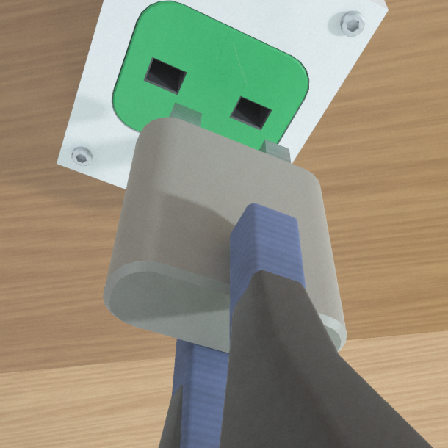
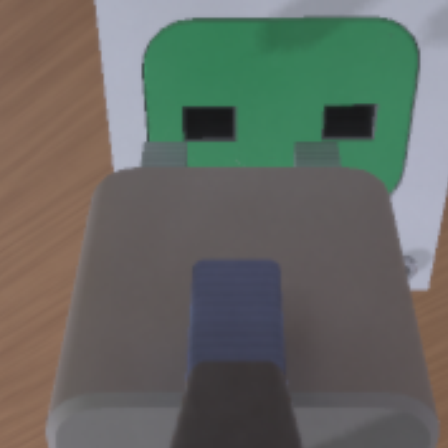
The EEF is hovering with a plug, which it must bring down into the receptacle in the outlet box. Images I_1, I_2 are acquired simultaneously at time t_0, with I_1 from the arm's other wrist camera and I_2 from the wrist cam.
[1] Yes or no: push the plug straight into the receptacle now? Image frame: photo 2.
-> No. Move the plug 6.3 mm to the right and 1.7 mm away from the viewer. Then slide it straight in.

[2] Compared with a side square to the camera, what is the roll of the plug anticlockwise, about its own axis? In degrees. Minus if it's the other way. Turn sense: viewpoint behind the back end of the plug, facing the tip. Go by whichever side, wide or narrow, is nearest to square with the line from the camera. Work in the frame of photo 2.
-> -1
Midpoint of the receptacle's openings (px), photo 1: (208, 95)
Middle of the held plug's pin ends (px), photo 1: (230, 132)
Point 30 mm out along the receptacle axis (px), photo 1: (200, 167)
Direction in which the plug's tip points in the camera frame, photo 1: [0.00, -0.71, 0.71]
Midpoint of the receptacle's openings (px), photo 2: (279, 123)
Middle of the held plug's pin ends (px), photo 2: (240, 151)
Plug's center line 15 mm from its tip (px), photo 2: (240, 210)
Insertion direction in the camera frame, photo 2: [-0.03, -0.70, 0.71]
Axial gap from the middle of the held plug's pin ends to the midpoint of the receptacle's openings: 10.2 mm
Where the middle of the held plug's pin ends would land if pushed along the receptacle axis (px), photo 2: (238, 117)
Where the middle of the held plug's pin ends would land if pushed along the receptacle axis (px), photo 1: (231, 110)

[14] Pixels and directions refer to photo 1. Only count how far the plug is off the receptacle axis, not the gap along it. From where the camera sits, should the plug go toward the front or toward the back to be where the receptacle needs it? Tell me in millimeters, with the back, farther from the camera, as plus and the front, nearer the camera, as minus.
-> -3.2 mm

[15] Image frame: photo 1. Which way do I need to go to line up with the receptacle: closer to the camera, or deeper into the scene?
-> Closer to the camera.
